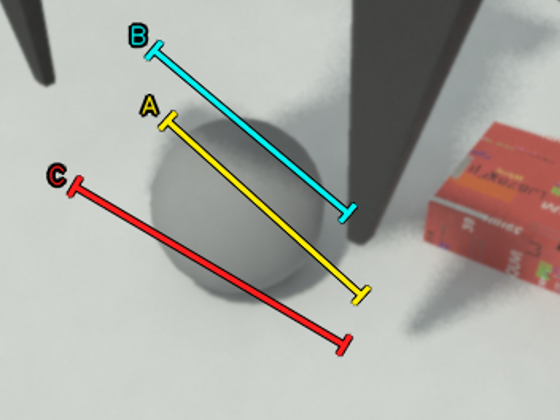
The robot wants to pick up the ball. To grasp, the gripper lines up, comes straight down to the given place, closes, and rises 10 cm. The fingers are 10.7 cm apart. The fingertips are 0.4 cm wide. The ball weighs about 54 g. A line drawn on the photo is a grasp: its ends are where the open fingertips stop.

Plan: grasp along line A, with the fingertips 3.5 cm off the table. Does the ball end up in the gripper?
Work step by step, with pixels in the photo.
Open fingertips: [167, 120] and [361, 295]
Way in: clear.
The fingers overlap it by 2.1 cm from their tips.
Width at the pads: 5.3 cm
Once gripped, the pads press on it about 10° from head-on.
Weight: about 54 g
Center of mass: [238, 205], 0.1 cm horizontally from the middle of where it's gripped
The pads can hold that.
Answer: Yes
